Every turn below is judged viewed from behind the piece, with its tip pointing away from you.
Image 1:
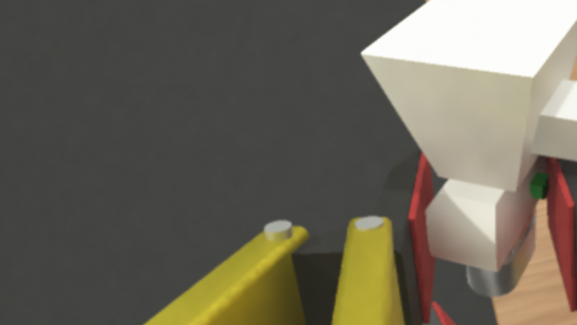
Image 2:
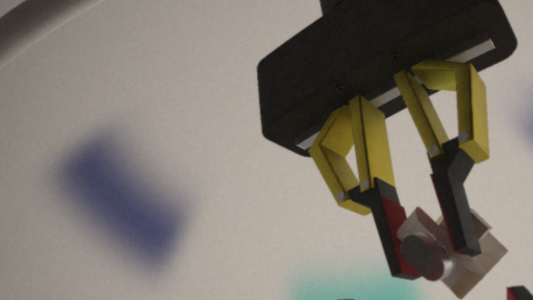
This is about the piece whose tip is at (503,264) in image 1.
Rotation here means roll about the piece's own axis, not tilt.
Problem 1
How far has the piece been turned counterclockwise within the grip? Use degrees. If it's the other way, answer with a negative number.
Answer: -25.1
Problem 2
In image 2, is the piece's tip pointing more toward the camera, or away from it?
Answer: Toward
